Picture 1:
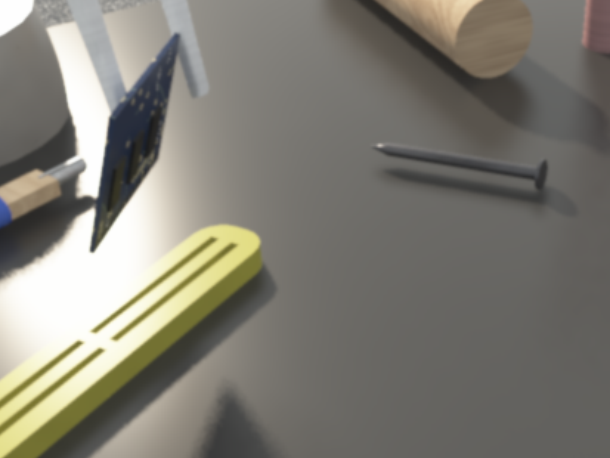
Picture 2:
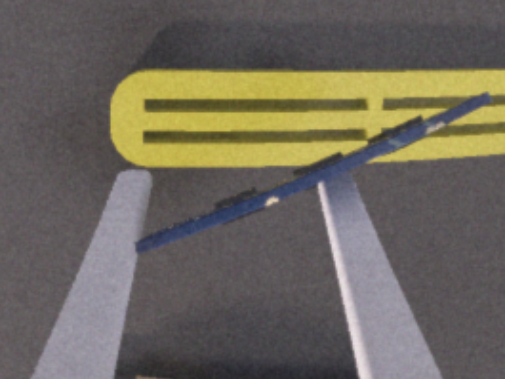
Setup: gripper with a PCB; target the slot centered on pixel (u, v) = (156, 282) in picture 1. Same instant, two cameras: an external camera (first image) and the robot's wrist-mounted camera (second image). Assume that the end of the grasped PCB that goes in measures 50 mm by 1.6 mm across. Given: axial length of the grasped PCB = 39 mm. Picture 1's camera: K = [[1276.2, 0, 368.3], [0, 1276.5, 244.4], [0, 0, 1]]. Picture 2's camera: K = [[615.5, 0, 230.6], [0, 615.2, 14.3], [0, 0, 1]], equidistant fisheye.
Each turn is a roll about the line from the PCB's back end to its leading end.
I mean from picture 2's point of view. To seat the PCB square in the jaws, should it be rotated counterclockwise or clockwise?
clockwise

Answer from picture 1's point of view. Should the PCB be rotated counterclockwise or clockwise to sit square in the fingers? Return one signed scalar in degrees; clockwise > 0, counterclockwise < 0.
+22

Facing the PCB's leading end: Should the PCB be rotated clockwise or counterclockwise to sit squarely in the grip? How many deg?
counterclockwise, 22°

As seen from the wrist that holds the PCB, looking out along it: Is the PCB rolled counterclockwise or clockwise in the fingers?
counterclockwise
